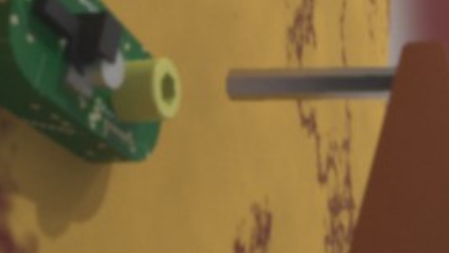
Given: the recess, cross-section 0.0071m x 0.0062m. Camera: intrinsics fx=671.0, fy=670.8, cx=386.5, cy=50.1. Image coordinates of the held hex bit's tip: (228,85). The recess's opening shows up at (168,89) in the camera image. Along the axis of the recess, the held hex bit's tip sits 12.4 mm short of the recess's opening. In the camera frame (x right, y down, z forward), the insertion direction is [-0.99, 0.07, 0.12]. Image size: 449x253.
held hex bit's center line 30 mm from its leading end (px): (382,82)
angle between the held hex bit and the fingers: 91°
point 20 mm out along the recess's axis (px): (266,82)
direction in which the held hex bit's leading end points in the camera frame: [-1.00, 0.01, -0.02]
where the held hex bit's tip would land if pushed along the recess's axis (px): (168,89)
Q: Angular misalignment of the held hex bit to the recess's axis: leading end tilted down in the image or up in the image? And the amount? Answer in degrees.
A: up, 3°
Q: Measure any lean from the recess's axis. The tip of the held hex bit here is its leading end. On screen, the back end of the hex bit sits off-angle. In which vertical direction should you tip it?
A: Up
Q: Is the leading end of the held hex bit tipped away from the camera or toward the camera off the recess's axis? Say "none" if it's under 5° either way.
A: toward
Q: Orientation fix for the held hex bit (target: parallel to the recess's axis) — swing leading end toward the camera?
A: no
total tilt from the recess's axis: 9°
